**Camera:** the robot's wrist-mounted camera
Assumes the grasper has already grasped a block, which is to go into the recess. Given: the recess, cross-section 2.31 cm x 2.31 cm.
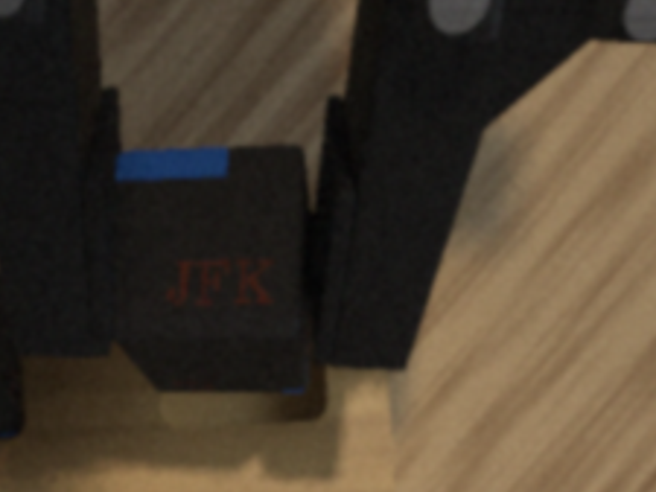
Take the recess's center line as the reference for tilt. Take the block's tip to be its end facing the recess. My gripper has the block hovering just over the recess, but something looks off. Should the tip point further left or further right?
Further left.

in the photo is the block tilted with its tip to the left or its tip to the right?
right

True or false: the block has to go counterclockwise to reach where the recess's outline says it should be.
True.

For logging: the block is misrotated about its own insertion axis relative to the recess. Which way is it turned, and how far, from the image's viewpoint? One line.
clockwise 6 degrees

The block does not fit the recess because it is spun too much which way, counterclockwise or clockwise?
clockwise

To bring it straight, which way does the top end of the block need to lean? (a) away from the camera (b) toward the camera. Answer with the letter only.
a

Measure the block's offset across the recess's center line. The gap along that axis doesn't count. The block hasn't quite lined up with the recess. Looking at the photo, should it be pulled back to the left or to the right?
It should be pulled back to the right.
